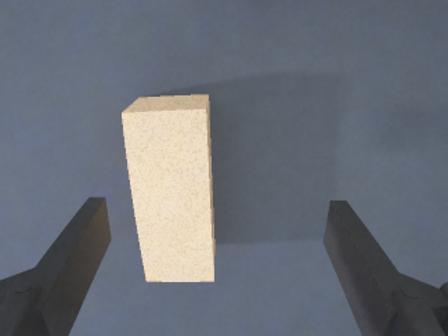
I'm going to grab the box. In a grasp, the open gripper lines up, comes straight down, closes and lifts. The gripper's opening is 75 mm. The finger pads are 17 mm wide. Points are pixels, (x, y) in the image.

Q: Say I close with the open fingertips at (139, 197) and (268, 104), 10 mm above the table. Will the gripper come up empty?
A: Yes.
